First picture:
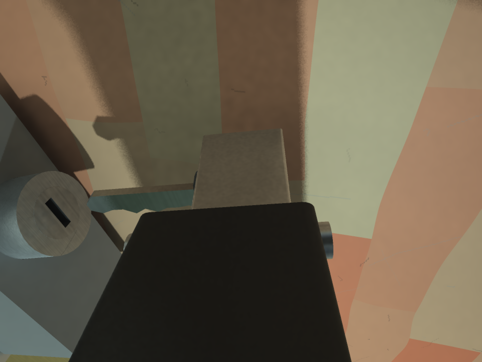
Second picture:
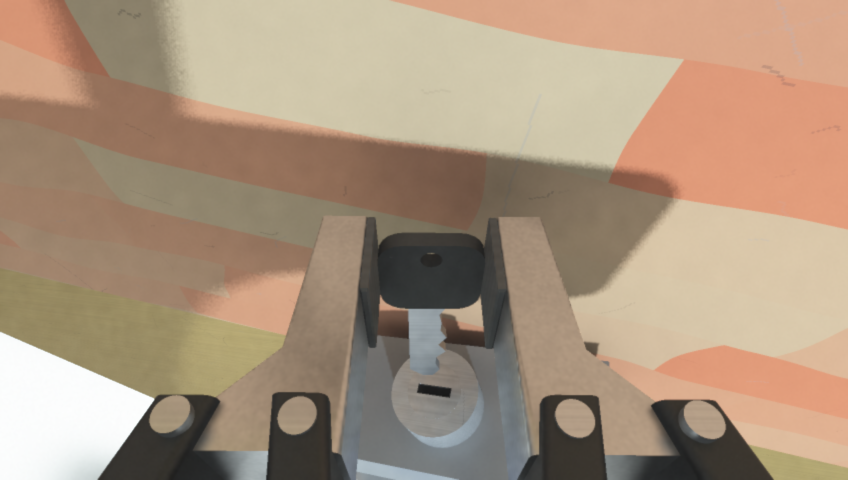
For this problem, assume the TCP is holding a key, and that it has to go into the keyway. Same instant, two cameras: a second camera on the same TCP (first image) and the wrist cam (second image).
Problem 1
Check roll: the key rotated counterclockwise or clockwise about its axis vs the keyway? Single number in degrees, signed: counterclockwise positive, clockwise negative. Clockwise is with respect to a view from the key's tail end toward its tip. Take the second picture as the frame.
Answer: +12.3

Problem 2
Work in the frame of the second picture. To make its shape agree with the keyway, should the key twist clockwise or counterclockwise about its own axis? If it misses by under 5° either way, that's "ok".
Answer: Clockwise

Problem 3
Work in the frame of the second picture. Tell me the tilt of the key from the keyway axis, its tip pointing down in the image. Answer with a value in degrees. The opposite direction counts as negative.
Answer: +6.5

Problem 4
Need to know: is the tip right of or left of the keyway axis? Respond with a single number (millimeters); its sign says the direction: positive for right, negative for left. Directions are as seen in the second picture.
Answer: 0

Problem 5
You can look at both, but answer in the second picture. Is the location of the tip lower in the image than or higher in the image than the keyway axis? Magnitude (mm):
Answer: 2 mm higher

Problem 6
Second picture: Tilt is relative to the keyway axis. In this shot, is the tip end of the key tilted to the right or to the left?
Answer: It's tilted to the left.

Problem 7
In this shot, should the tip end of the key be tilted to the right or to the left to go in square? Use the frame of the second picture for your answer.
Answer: It should be tilted to the right.
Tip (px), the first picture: [90, 204]
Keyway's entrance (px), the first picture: [58, 212]
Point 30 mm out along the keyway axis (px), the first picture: [145, 200]
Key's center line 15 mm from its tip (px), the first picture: [141, 200]
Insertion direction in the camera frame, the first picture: [-0.93, 0.14, 0.34]
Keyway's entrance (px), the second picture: [434, 390]
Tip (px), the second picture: [427, 370]
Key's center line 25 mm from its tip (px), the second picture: [429, 317]
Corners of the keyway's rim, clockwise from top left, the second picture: [418, 383], [451, 388], [450, 397], [416, 393]
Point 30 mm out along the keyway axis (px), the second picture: [406, 348]
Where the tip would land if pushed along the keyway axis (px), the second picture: [435, 383]
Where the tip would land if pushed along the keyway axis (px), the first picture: [62, 208]

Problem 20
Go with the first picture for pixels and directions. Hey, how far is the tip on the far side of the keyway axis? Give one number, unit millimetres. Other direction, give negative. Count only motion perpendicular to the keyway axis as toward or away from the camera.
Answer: +2

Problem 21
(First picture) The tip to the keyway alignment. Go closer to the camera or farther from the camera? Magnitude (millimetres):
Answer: 2 mm closer
